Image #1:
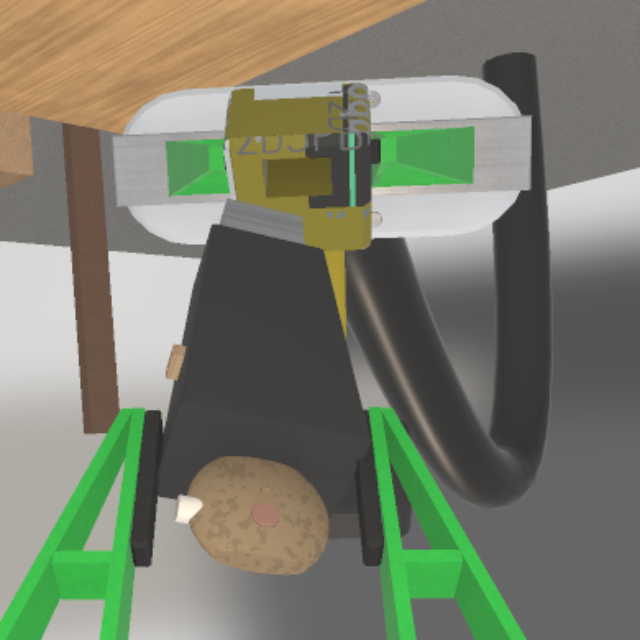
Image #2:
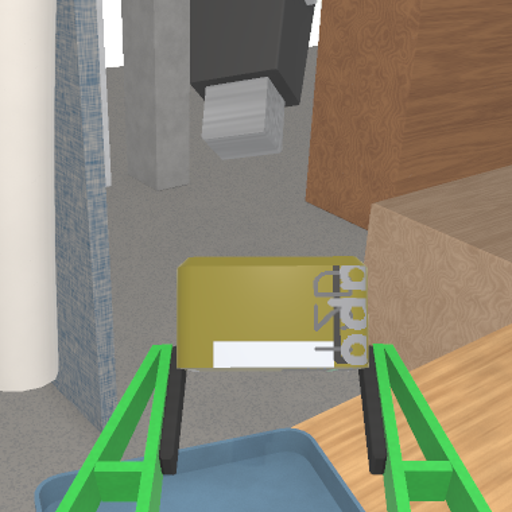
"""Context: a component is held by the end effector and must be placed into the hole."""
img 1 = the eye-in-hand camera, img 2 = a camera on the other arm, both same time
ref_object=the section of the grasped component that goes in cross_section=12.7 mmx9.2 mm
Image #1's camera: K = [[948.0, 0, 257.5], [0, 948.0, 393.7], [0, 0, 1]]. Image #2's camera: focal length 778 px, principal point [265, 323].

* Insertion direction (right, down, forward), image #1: [0.04, -0.81, 0.58]
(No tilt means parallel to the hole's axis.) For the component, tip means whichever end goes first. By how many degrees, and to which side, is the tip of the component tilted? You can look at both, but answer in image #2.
3.8° to the left
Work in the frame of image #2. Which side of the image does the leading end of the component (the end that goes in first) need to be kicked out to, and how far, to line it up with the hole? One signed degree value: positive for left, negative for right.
-3.8°
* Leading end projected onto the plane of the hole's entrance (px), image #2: [242, 285]
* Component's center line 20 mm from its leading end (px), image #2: [248, 52]
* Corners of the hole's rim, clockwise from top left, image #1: [261, 159], [330, 156], [332, 195], [265, 197]
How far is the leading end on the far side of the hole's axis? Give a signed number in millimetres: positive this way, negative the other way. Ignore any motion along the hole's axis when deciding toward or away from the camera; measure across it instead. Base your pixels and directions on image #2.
12.9
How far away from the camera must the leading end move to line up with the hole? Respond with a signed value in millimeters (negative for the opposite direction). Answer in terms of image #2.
-12.9
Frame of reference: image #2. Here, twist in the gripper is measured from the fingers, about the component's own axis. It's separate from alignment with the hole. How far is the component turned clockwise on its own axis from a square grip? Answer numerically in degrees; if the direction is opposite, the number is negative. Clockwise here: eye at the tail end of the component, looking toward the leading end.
16.0
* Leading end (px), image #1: [257, 229]
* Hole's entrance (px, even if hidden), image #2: [270, 276]
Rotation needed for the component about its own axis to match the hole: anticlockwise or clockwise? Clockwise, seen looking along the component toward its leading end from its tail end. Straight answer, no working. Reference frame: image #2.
Anticlockwise
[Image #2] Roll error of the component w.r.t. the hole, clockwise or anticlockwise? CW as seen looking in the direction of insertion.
Clockwise
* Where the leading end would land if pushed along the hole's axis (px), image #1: [263, 124]
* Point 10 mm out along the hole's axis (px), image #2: [270, 218]
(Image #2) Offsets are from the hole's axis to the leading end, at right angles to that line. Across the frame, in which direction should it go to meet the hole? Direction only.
right
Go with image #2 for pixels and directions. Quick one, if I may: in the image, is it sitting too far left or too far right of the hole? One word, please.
left
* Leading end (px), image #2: [241, 146]
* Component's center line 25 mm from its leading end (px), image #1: [257, 328]
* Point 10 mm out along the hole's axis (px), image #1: [296, 214]
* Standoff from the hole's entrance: 26.5 mm
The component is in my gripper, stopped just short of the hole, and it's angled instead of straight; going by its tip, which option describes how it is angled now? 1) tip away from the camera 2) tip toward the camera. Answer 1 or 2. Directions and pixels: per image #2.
2
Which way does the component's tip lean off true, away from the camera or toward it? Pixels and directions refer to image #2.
Toward
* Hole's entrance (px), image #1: [297, 177]
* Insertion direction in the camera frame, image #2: [0.00, 1.00, -0.08]
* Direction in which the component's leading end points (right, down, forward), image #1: [0.00, -0.70, 0.71]
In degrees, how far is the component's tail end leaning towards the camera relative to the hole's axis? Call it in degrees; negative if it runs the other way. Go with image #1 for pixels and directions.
9.8
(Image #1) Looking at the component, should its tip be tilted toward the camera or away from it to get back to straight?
toward
